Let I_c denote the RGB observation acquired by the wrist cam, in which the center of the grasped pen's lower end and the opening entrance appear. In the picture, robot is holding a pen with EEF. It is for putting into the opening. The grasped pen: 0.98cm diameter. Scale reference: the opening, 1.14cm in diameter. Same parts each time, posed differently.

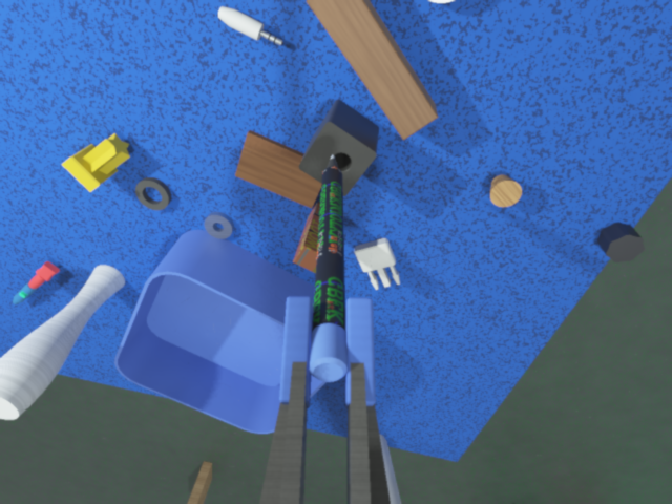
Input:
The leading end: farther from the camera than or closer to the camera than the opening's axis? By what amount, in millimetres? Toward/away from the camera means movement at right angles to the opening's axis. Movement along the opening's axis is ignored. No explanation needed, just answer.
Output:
closer, 12.2 mm
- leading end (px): [332, 155]
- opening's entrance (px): [341, 162]
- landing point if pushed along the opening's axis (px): [337, 140]

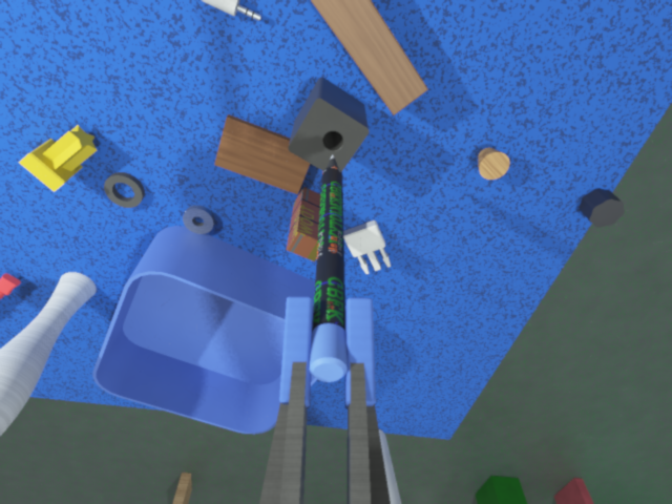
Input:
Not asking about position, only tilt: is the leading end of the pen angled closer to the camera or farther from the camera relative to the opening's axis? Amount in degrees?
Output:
0°
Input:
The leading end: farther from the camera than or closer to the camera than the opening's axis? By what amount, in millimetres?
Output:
0.0 mm
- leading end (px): [332, 155]
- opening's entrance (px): [333, 141]
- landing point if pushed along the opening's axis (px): [333, 141]

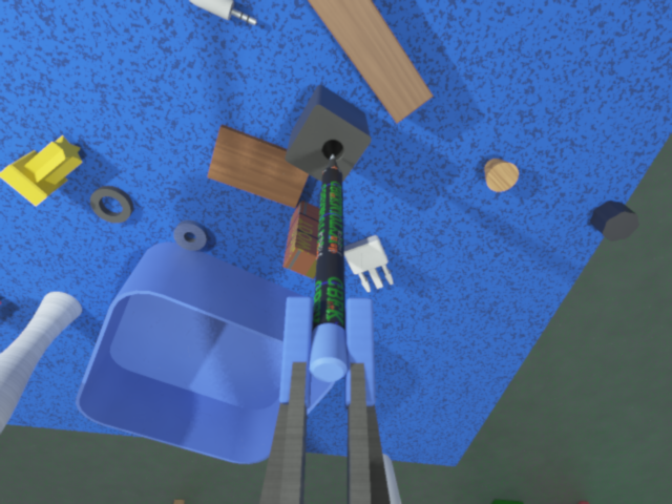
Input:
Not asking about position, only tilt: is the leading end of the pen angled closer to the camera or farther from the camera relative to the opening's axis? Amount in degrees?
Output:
closer, 2°
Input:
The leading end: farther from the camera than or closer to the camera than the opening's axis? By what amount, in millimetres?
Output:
farther, 1.7 mm
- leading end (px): [332, 155]
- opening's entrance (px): [333, 150]
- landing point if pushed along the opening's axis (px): [332, 153]

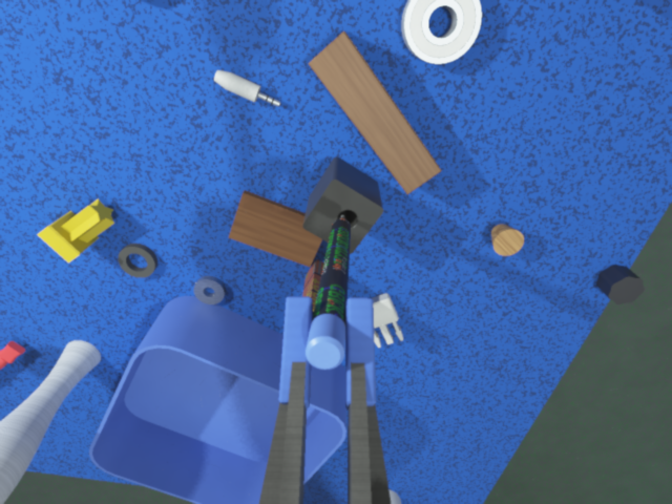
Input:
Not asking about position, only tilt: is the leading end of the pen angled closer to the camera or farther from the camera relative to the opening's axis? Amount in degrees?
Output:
farther, 9°
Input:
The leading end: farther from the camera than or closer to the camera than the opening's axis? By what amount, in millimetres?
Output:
closer, 2.6 mm
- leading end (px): [342, 216]
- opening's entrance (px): [347, 219]
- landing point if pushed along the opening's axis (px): [342, 215]

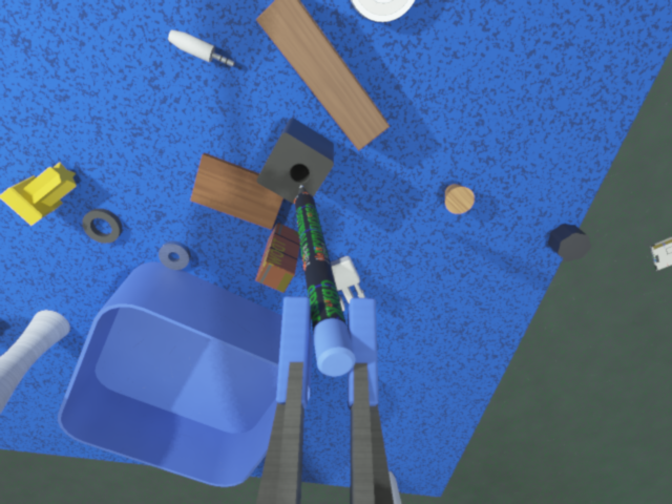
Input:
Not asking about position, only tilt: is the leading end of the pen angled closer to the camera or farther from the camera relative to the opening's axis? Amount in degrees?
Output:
farther, 2°
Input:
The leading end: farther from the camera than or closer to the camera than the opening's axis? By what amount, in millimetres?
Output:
closer, 0.7 mm
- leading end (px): [301, 185]
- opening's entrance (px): [299, 173]
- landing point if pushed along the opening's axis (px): [304, 173]

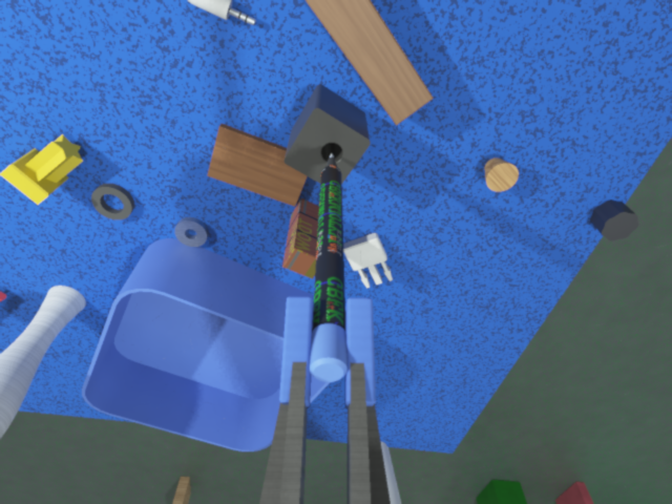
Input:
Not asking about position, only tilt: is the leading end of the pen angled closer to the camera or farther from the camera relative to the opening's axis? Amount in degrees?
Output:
0°
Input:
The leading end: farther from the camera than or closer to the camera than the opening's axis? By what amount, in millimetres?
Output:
closer, 0.3 mm
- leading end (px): [331, 154]
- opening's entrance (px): [332, 153]
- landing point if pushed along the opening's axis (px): [331, 152]

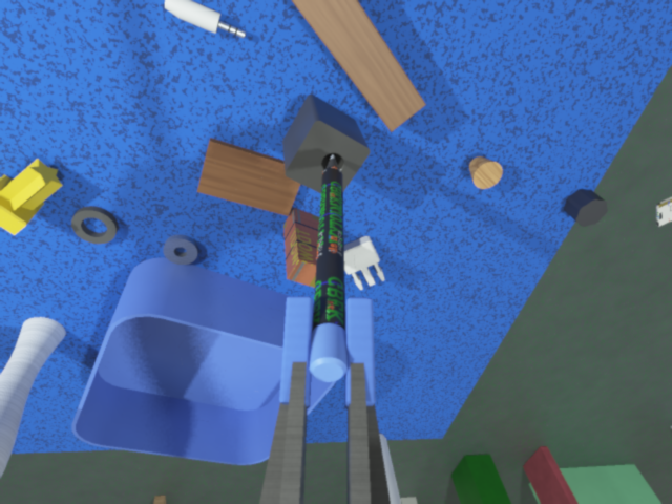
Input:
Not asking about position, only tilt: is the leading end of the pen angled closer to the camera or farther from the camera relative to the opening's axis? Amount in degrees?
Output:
farther, 3°
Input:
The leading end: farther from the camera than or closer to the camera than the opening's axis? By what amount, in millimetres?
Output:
closer, 4.6 mm
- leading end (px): [332, 155]
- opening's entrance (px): [332, 163]
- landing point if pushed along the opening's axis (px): [332, 155]

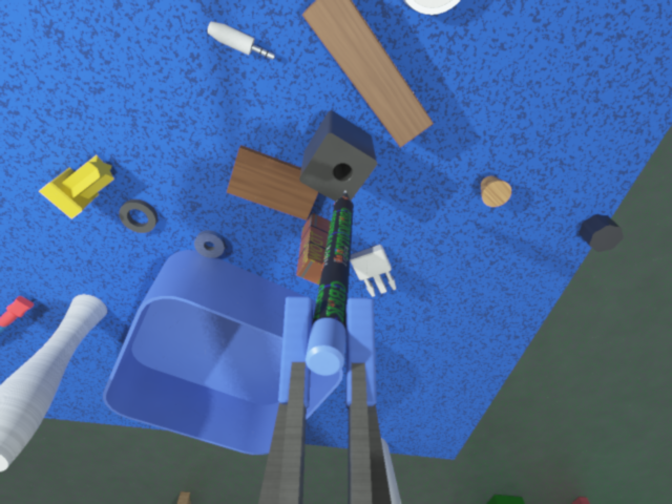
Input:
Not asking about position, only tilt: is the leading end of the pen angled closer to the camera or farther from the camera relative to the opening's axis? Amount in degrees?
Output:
farther, 8°
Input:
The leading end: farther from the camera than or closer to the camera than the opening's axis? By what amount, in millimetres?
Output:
farther, 1.8 mm
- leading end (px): [345, 191]
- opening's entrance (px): [342, 172]
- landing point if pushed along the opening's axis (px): [345, 175]
